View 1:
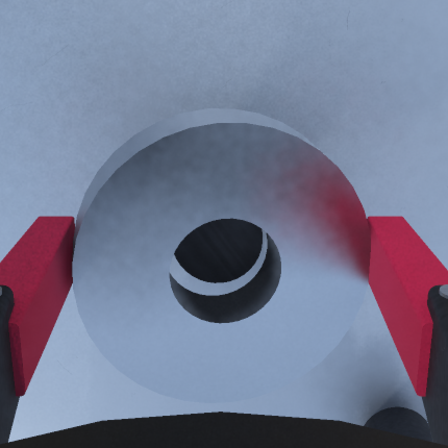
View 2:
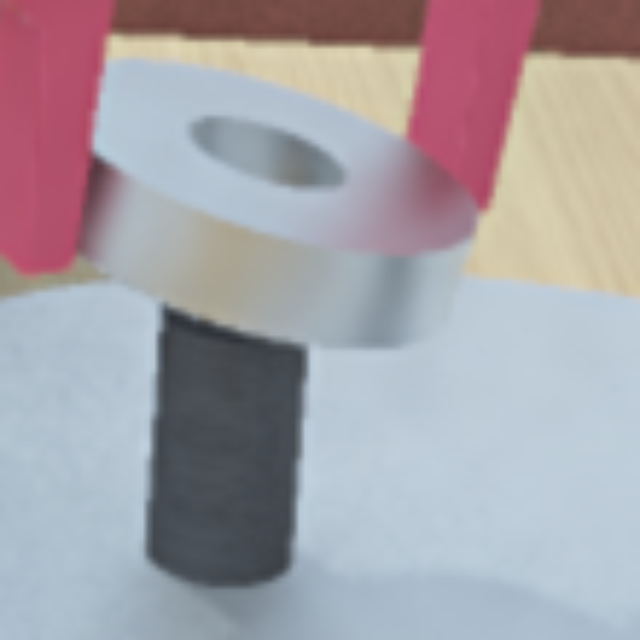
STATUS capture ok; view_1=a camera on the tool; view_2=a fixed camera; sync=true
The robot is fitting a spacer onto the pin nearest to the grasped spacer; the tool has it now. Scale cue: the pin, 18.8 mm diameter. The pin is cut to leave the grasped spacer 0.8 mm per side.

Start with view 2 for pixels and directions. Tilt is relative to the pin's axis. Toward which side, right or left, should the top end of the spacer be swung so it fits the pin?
left

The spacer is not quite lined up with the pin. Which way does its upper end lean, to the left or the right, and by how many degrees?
To the right, 12.3°

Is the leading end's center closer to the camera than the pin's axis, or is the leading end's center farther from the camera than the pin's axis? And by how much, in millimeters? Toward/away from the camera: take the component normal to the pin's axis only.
0 mm
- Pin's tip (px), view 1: (216, 239)
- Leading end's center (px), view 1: (215, 247)
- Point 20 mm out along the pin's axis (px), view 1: (213, 266)
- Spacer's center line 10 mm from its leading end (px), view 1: (223, 267)
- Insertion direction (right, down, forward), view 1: [0.03, -0.25, 0.97]
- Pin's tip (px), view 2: (235, 312)
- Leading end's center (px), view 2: (238, 245)
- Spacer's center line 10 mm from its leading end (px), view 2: (261, 170)
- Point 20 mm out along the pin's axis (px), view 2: (246, 157)
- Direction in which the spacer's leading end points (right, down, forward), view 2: [-0.28, 0.95, 0.14]
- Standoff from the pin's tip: 9 mm
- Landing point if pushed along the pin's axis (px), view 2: (234, 310)
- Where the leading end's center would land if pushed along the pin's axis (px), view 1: (217, 237)

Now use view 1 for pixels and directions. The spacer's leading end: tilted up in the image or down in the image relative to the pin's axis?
Up
